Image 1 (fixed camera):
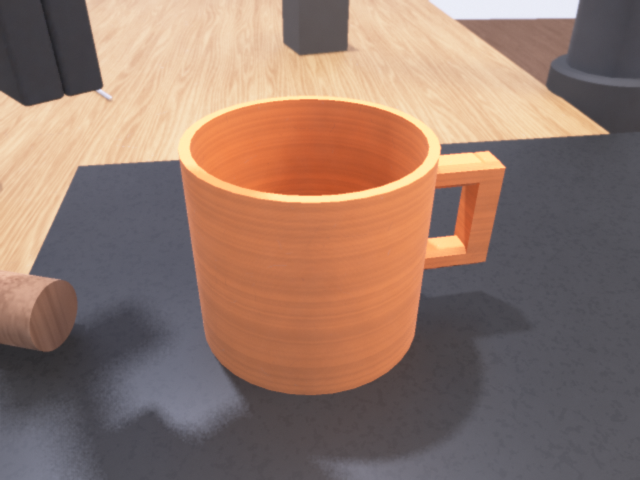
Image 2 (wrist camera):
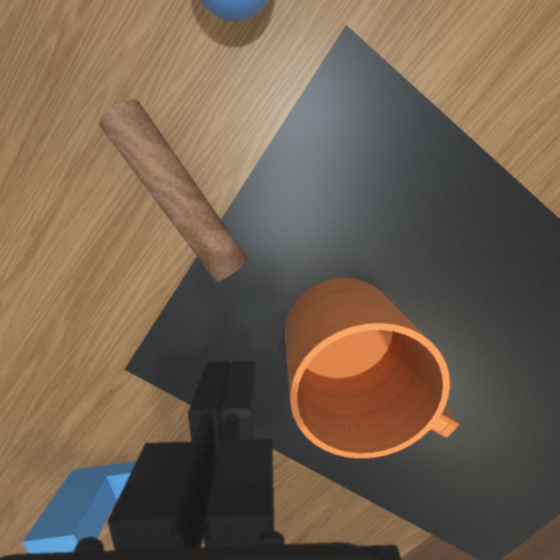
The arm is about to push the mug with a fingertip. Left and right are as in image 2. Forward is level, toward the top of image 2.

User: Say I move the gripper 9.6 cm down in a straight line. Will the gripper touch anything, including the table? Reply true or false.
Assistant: true
